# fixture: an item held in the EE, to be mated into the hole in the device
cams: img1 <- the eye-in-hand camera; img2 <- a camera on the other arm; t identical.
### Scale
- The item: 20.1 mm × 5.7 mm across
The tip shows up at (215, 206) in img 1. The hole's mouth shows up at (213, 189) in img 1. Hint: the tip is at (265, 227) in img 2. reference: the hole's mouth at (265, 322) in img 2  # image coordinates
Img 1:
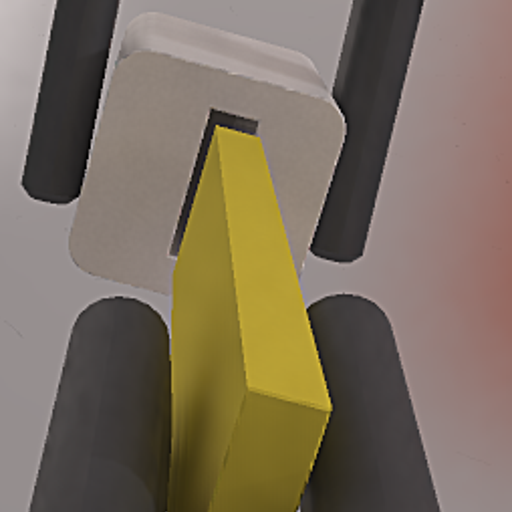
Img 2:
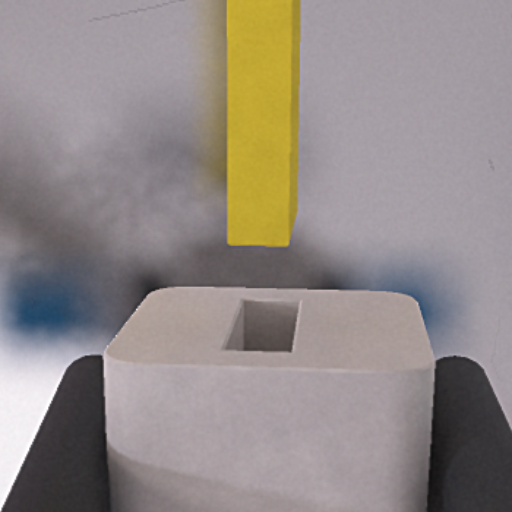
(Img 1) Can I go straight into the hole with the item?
Yes. It's lined up and straight, so push it straight in.
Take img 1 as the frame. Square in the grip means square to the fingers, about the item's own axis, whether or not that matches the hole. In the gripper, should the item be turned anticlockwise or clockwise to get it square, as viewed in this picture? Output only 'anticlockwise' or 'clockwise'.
anticlockwise
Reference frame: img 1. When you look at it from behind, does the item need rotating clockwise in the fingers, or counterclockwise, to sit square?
counterclockwise
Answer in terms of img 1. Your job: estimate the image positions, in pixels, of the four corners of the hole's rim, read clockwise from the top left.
(211, 108), (259, 122), (215, 268), (168, 255)
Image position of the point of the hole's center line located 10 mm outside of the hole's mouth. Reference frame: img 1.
(214, 208)
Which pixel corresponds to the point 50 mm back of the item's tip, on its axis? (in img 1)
(228, 340)
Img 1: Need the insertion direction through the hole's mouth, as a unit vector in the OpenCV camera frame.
[0.00, -0.30, 0.96]
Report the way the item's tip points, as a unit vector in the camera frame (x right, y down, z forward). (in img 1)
[0.00, -0.29, 0.96]
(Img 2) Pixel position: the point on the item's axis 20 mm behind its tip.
(267, 25)
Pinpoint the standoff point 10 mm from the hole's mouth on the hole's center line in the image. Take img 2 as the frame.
(265, 229)
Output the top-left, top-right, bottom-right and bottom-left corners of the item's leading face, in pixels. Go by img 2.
(246, 212), (297, 212), (288, 247), (227, 245)
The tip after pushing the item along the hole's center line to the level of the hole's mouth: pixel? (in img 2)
(264, 323)
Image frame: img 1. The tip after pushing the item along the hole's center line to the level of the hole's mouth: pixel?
(214, 187)
